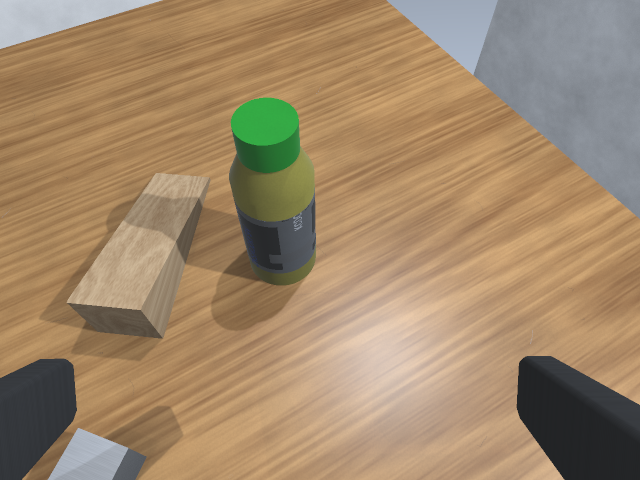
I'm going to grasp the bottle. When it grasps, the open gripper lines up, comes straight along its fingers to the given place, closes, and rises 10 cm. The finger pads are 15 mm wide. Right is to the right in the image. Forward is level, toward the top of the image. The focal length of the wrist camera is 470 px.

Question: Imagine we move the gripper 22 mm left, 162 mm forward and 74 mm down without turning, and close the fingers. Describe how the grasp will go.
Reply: It's held firmly, and lifts cleanly.

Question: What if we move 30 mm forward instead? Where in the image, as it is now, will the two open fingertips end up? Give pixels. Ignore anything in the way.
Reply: (108, 267) and (490, 265)
